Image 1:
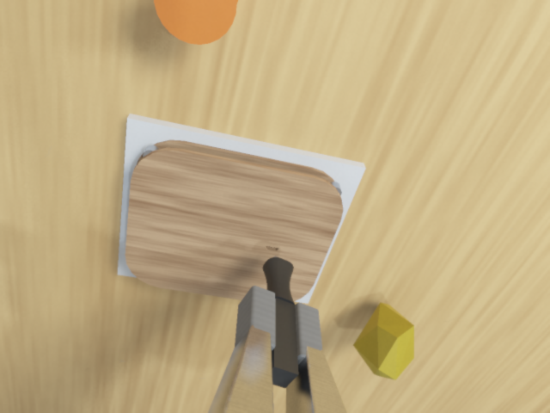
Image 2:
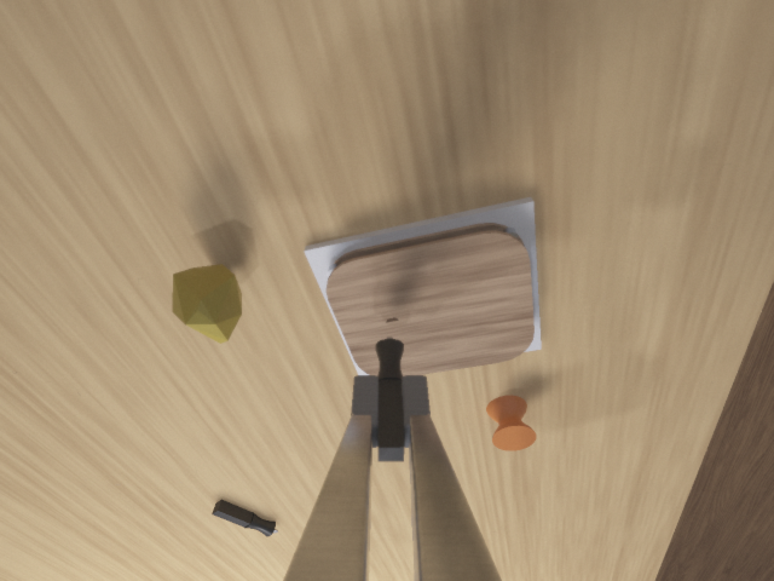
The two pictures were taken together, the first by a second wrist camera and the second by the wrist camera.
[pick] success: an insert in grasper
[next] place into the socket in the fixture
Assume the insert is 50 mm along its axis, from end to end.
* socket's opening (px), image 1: (272, 248)
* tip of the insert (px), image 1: (277, 257)
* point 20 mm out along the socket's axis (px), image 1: (273, 286)
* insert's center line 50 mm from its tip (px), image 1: (279, 377)
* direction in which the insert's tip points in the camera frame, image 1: [0.00, -0.57, 0.82]
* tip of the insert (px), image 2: (389, 337)
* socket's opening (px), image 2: (391, 320)
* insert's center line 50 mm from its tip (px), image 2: (391, 454)
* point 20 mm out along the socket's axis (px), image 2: (391, 356)
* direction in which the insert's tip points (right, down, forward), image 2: [0.00, -0.60, 0.80]
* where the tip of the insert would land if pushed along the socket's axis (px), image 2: (389, 325)
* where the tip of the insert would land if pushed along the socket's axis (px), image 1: (277, 244)
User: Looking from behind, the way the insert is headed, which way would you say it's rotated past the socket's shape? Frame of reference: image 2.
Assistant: Clockwise.
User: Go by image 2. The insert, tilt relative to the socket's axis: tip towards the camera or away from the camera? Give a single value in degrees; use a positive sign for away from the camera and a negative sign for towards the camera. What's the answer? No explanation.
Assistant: 0
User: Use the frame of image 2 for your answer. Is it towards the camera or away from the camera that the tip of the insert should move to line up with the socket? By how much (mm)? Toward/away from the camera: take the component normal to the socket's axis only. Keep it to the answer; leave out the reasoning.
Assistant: towards, 2.8 mm
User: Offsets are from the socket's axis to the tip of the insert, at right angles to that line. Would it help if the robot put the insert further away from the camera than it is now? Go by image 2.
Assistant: No
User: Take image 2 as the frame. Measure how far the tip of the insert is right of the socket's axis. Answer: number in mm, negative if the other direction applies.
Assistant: -0.7
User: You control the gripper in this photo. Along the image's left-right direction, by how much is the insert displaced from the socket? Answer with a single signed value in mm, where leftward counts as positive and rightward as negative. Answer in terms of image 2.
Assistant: +0.7 mm
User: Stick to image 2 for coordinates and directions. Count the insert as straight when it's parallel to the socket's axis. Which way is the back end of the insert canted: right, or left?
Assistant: It's canted right.
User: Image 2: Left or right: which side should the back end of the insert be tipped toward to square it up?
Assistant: Left
